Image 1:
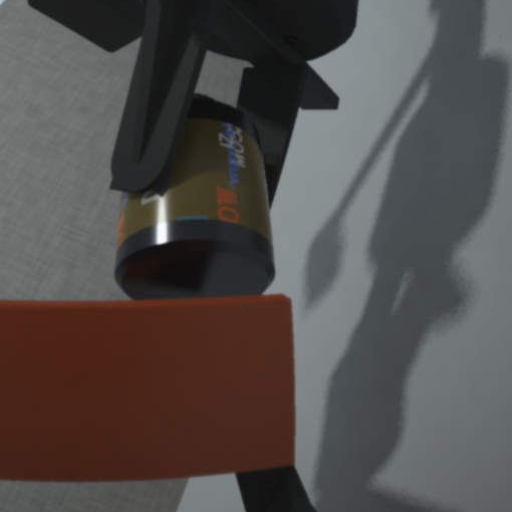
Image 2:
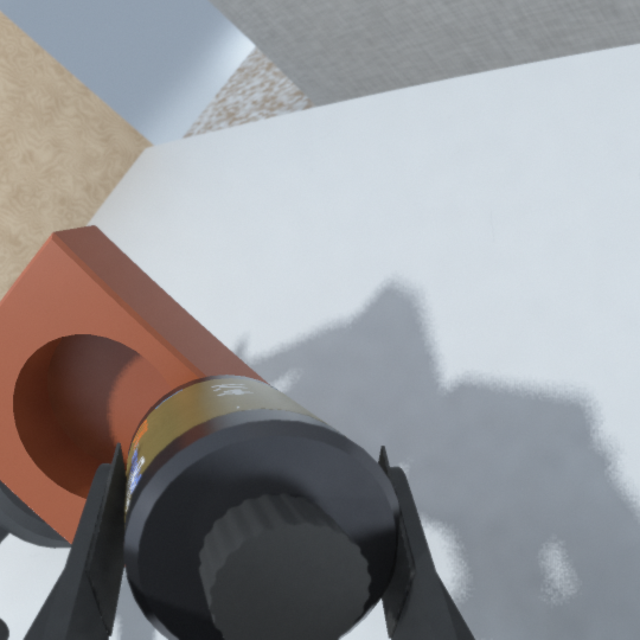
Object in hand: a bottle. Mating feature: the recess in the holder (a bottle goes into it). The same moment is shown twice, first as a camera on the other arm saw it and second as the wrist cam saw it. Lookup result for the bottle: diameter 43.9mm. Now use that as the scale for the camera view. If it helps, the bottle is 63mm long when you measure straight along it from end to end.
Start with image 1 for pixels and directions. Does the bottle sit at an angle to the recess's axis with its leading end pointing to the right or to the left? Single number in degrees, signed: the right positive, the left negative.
-4

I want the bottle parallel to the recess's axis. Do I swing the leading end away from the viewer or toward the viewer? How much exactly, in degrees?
19 degrees away

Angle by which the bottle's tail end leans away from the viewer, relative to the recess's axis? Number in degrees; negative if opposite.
+19

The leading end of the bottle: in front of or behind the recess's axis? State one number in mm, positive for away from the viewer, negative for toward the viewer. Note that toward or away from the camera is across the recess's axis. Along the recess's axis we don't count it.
+22

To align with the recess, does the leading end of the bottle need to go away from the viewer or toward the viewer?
toward
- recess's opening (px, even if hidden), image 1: (89, 312)
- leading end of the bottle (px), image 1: (194, 286)
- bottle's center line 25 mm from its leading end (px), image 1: (194, 209)
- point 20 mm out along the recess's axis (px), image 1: (89, 226)
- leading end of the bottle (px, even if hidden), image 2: (223, 466)
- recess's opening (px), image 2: (93, 423)
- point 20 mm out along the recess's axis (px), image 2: (62, 455)
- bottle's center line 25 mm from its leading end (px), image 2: (242, 503)
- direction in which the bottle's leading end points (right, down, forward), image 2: [-0.21, 0.13, 0.97]
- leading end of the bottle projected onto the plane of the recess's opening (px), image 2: (228, 453)
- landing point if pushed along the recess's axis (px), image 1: (195, 313)

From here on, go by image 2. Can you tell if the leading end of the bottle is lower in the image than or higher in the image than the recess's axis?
lower
